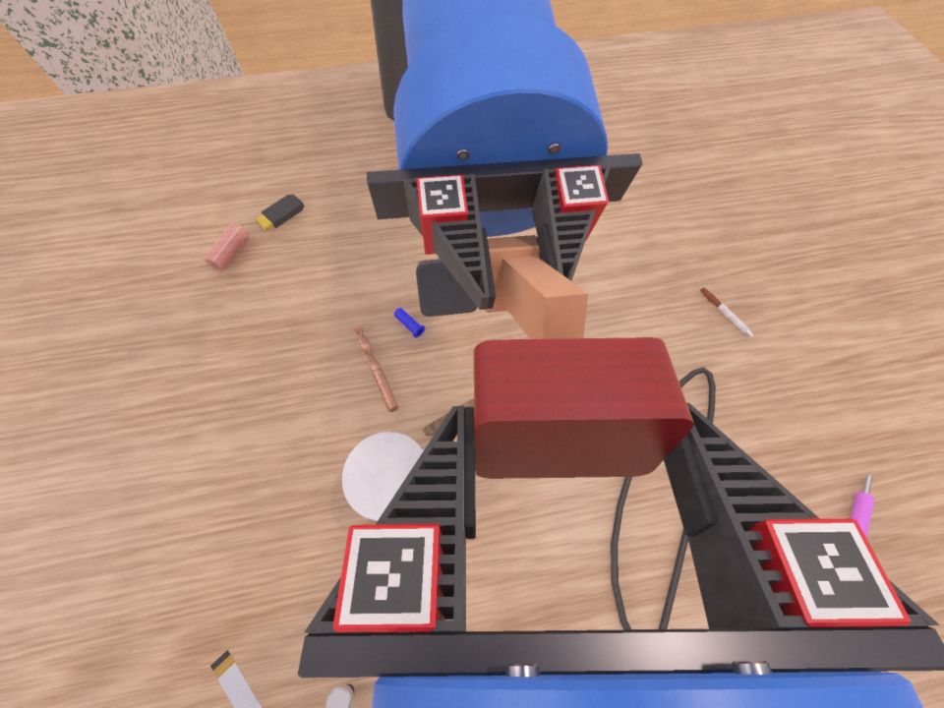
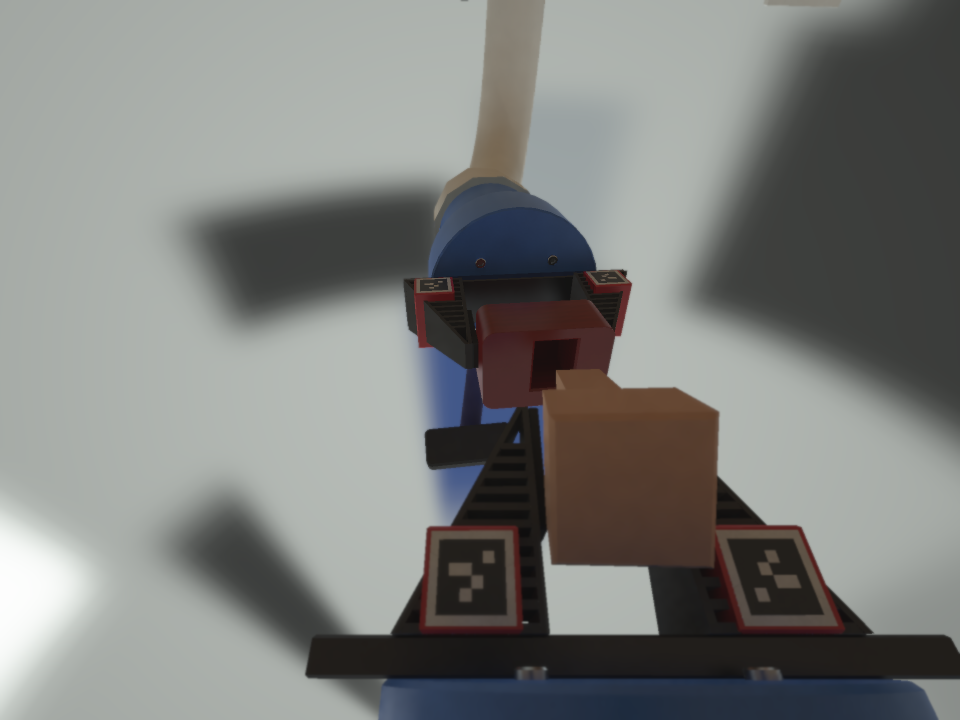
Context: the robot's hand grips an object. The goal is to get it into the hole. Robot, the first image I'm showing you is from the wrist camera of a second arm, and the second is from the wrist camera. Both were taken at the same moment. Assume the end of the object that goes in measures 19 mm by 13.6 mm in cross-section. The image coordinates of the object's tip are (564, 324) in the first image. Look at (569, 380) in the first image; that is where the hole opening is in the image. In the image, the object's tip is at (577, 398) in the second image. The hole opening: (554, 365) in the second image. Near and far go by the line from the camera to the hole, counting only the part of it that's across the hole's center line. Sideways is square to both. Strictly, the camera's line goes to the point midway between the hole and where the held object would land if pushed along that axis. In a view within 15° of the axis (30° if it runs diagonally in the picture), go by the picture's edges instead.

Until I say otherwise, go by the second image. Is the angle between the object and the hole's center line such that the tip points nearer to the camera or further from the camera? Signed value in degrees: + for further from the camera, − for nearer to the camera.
28.4
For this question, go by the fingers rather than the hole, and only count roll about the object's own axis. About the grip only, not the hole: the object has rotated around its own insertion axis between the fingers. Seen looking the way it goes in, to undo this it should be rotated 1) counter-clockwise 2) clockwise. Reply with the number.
2
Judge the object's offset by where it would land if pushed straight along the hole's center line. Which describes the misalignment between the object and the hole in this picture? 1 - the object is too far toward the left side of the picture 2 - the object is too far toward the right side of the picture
2
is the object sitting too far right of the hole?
yes
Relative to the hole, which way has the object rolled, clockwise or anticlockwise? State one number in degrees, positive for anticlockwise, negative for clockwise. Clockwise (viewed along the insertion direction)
2.2
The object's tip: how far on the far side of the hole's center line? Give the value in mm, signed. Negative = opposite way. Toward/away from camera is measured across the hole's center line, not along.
-0.4
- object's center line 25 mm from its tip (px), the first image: (537, 298)
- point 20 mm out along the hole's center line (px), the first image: (559, 324)
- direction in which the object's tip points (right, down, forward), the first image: [0.20, 0.44, -0.87]
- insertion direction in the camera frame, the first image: [0.01, 0.80, -0.60]
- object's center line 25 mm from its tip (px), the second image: (590, 420)
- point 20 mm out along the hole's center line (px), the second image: (570, 400)
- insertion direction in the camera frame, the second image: [-0.12, -0.55, 0.83]
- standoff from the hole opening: 21.3 mm
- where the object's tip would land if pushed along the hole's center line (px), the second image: (559, 362)
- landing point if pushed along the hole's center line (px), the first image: (575, 382)
